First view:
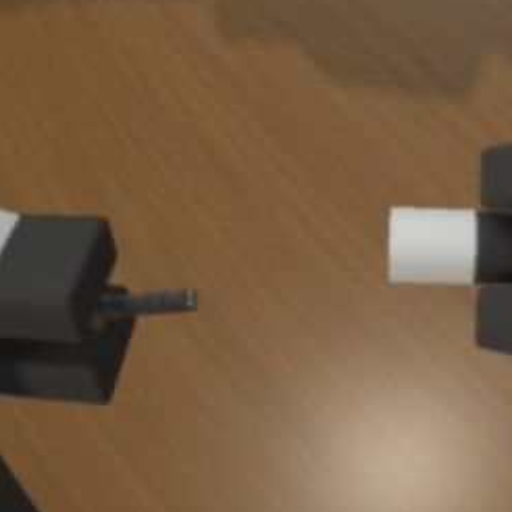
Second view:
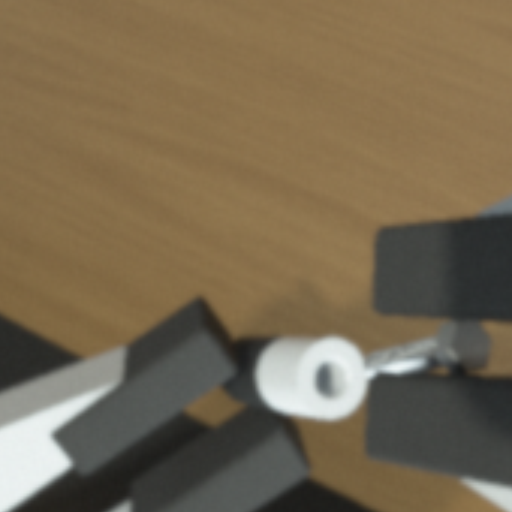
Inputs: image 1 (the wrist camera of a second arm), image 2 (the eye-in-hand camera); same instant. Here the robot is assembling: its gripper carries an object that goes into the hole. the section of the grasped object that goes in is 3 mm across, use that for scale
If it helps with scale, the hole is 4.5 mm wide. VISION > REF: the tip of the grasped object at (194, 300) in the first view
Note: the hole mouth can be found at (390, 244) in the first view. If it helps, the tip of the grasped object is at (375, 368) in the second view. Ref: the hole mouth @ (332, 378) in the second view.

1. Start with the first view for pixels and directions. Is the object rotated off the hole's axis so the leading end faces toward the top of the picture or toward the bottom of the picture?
Up

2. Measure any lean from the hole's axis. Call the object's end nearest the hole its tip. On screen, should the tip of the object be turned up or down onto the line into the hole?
down

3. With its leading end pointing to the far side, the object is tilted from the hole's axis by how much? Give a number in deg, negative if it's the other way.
-7

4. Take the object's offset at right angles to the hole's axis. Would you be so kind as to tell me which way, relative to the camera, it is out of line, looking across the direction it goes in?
Toward the camera

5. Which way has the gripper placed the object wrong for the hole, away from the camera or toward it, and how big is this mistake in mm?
Toward the camera, 5.2 mm.

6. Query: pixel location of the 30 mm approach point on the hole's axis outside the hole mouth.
(166, 237)

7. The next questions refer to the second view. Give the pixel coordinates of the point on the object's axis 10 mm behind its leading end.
(433, 353)

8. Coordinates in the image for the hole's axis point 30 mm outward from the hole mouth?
(483, 394)

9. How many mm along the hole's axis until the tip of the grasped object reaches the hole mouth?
24.3 mm

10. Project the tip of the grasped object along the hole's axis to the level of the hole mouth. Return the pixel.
(264, 358)

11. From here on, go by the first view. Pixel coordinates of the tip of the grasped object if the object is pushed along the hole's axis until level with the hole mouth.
(387, 307)

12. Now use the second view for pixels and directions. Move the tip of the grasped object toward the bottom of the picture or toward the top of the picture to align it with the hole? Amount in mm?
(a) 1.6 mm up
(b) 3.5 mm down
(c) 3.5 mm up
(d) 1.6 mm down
d

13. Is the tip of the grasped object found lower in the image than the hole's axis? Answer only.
No
